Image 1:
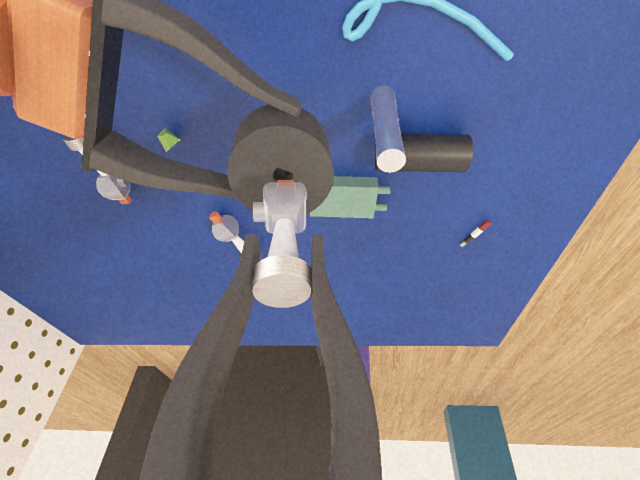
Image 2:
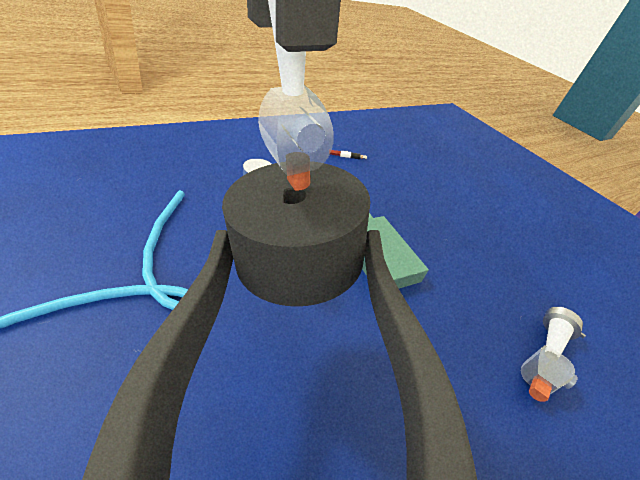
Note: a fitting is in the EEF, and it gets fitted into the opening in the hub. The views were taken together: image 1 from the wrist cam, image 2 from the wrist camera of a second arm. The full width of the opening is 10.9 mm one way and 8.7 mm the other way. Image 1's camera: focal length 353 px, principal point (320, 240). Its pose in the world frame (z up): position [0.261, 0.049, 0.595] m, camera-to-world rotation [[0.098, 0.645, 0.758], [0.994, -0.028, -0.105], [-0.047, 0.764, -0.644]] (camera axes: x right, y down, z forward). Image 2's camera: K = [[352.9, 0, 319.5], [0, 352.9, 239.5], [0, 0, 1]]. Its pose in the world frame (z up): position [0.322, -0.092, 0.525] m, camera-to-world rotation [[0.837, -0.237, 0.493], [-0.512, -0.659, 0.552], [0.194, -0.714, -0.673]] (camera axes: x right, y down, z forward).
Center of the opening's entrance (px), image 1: (283, 175)
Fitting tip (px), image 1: (286, 184)
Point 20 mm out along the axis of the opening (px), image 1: (282, 194)
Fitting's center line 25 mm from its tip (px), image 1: (285, 209)
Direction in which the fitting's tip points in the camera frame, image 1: [-0.05, -0.64, 0.76]
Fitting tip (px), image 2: (297, 183)
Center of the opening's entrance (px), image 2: (292, 195)
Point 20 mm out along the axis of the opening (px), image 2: (289, 151)
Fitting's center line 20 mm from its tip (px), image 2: (295, 138)
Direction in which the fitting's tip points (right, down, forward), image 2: [0.00, 0.74, 0.67]
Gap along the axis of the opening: 4 mm
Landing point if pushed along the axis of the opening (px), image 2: (298, 191)
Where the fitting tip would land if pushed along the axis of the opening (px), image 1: (286, 180)
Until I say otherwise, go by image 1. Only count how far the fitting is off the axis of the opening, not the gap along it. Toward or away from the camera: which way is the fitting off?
Away from the camera
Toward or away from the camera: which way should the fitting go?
Toward the camera
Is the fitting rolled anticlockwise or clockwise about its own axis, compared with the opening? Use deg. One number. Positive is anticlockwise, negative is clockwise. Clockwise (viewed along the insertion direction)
+24
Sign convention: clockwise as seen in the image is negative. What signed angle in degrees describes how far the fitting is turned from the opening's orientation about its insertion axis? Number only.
24
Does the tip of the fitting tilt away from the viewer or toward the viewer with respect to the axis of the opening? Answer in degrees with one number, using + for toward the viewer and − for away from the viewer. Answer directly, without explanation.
0
